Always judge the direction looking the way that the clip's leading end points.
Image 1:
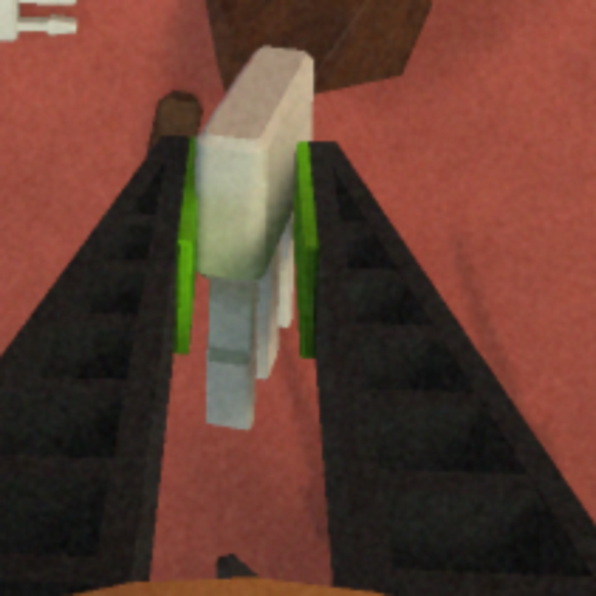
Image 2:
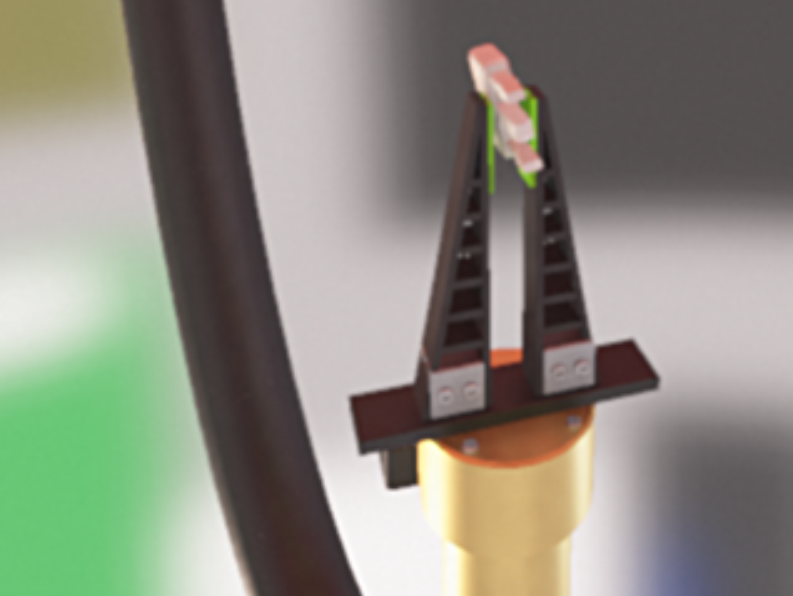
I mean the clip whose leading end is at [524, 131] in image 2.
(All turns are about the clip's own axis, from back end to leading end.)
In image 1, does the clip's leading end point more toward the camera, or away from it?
away
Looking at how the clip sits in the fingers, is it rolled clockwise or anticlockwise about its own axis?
clockwise
